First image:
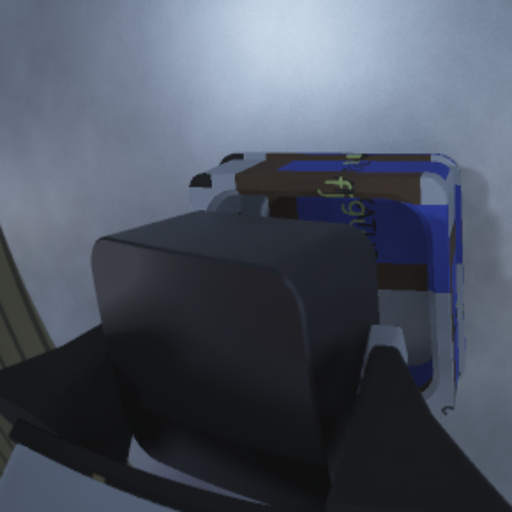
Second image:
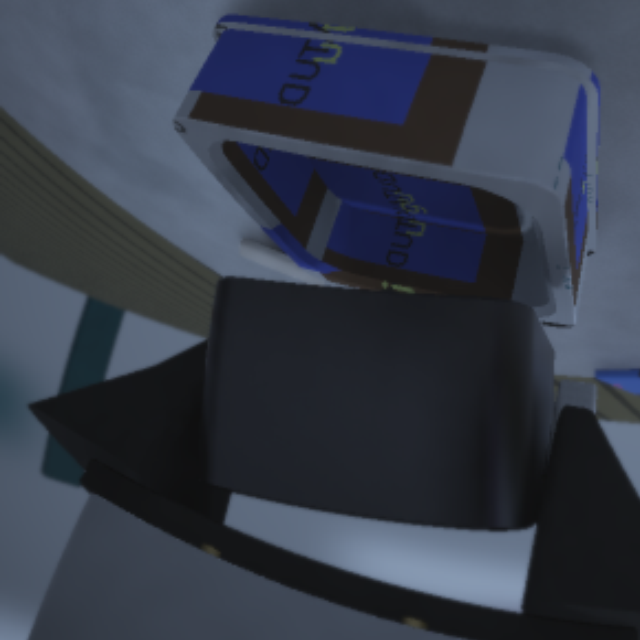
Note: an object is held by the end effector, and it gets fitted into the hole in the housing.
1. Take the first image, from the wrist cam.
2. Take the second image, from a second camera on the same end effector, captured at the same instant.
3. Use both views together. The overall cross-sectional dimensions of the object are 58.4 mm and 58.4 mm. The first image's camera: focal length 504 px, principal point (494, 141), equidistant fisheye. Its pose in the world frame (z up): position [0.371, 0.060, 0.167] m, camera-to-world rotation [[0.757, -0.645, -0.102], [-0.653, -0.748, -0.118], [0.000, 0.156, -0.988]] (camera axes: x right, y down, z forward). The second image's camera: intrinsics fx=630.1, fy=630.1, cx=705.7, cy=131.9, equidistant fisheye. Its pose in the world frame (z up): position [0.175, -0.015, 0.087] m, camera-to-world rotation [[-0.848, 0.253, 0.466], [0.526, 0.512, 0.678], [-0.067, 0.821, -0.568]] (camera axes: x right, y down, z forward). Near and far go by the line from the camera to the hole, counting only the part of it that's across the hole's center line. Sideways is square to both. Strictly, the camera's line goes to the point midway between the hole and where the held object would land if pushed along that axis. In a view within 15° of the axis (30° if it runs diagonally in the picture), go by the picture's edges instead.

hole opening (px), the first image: (317, 306)
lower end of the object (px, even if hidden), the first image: (278, 325)
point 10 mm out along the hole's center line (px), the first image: (306, 323)
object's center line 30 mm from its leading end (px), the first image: (209, 376)
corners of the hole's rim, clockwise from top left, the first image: (205, 194), (423, 201), (434, 403), (241, 383)
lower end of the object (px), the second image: (401, 324)
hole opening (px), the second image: (392, 246)
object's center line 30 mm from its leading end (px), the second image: (395, 475)
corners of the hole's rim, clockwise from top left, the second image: (199, 138), (524, 199), (551, 320), (318, 272)
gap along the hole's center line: 15.1 mm
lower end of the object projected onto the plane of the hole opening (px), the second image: (419, 255)
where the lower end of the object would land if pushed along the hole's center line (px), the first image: (297, 300)
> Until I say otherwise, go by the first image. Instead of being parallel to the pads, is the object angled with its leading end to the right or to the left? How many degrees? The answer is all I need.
right, 7.9°
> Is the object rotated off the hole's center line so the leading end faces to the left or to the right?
right
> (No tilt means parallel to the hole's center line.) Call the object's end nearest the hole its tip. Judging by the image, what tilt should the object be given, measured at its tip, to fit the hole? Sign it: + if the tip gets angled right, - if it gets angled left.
-9.7°
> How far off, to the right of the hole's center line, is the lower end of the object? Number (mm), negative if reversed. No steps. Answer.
-5.6
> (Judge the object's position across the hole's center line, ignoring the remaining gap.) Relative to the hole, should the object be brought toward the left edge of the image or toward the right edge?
It should be brought toward the right edge.
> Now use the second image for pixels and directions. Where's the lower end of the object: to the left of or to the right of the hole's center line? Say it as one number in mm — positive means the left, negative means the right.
-6.1
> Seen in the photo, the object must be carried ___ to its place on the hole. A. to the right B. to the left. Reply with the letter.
B
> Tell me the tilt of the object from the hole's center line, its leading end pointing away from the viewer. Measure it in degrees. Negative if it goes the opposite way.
-2.3
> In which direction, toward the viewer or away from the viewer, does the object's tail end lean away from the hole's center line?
away
